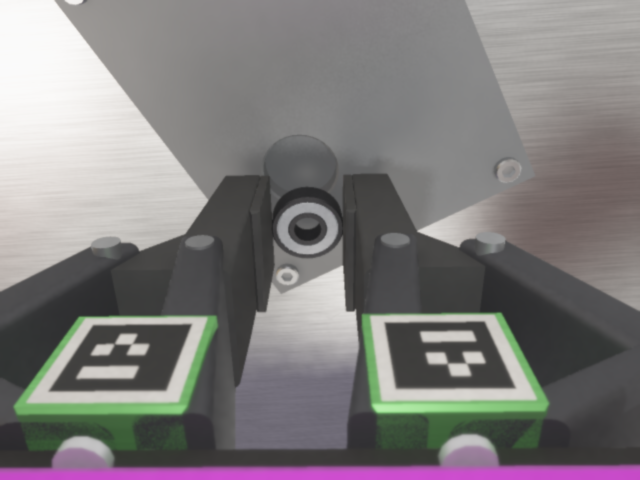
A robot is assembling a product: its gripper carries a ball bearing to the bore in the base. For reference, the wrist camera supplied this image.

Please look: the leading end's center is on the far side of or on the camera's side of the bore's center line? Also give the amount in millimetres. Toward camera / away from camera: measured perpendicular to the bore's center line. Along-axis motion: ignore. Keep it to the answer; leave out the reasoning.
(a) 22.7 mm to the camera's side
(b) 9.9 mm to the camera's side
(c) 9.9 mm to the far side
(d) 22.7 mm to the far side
c
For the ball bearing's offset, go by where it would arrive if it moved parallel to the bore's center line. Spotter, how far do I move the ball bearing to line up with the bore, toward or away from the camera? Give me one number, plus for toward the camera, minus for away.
+9.9 mm
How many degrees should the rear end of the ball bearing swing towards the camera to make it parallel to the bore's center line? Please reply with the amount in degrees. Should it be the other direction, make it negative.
0
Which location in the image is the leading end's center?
(307, 217)
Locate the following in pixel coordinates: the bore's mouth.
(300, 171)
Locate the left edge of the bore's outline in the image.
(263, 169)
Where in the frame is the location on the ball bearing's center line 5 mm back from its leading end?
(307, 228)
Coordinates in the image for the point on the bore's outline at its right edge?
(336, 173)
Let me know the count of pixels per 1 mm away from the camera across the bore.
3.7
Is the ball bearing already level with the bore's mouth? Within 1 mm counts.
No
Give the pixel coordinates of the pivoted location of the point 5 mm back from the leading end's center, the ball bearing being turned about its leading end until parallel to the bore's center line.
(306, 228)
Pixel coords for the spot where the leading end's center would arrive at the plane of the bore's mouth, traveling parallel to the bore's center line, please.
(307, 207)
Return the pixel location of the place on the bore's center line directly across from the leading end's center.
(299, 181)
